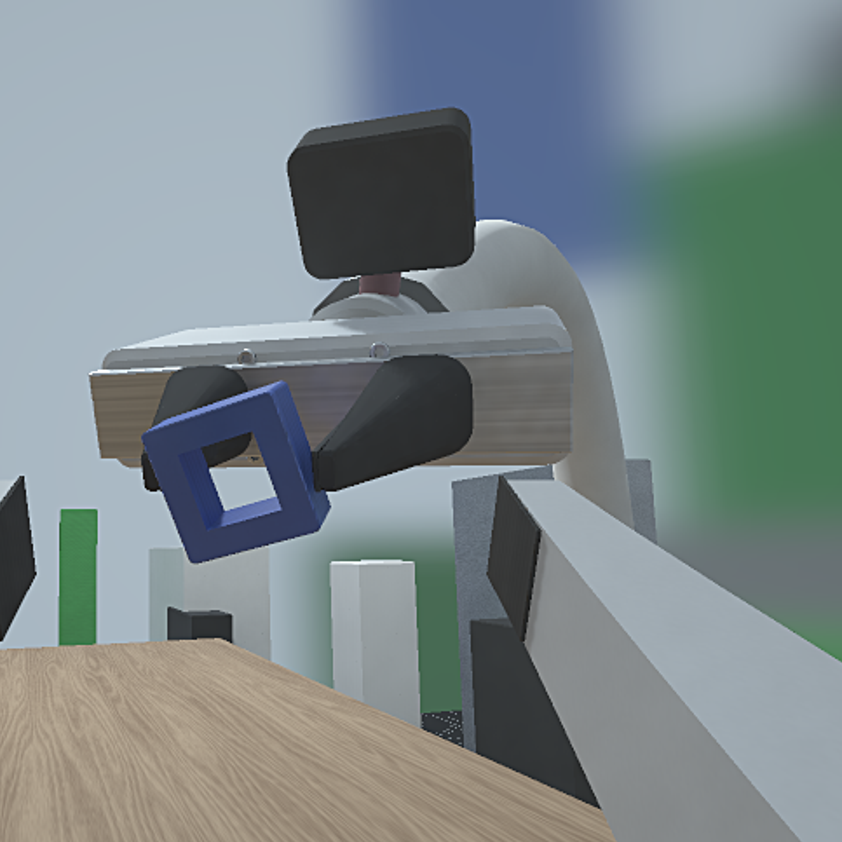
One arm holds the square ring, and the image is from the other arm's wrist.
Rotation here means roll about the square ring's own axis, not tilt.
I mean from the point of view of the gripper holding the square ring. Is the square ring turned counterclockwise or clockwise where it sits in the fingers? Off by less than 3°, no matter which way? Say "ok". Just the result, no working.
Clockwise

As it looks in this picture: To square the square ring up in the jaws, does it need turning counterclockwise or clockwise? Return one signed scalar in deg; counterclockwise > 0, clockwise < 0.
-15

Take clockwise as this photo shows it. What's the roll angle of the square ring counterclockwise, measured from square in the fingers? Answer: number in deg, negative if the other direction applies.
15

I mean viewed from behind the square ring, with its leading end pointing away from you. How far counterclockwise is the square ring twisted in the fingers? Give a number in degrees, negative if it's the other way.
-15
